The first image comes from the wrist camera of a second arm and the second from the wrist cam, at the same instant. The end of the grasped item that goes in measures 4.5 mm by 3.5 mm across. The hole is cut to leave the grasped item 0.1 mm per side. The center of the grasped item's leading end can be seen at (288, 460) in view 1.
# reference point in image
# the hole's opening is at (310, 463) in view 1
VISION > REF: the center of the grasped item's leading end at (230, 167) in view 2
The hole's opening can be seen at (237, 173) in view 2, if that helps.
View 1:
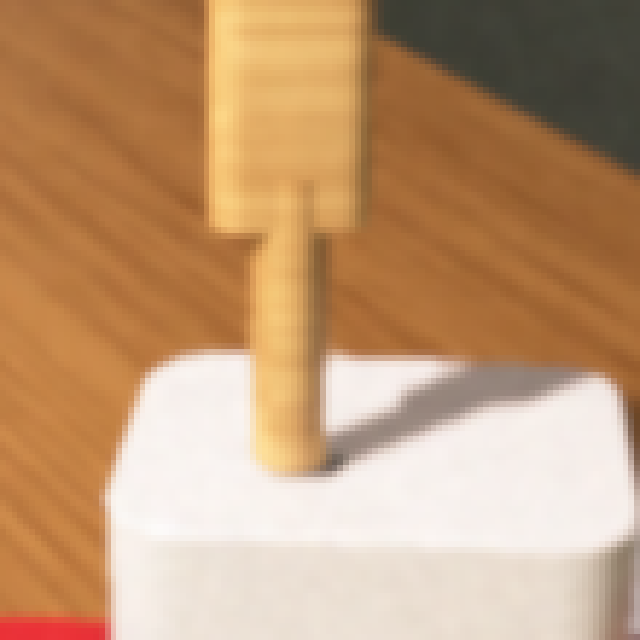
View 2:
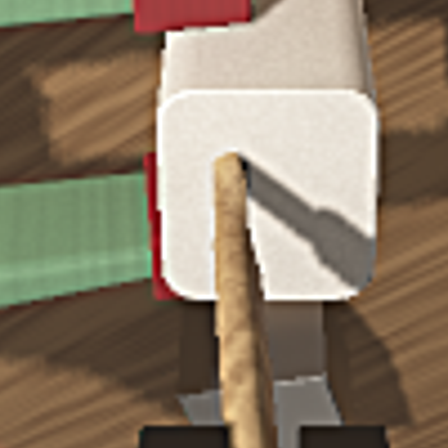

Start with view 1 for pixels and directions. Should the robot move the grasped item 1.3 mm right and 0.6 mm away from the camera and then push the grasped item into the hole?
No. Tilt the grasped item's tail end 3.9° toward the camera, pivoting on its tip. Roll it 11.9° clockwise, as seen from its tail end. Then make that move, and push it straight in.
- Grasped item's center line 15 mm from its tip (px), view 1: (290, 216)
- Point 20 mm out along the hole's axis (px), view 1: (313, 142)
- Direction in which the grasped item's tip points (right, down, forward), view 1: [-0.02, 0.92, 0.39]
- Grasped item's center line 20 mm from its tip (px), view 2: (241, 299)
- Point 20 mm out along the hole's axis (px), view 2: (234, 305)
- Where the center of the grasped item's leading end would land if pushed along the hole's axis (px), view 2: (231, 164)
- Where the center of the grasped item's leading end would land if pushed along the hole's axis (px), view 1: (288, 467)
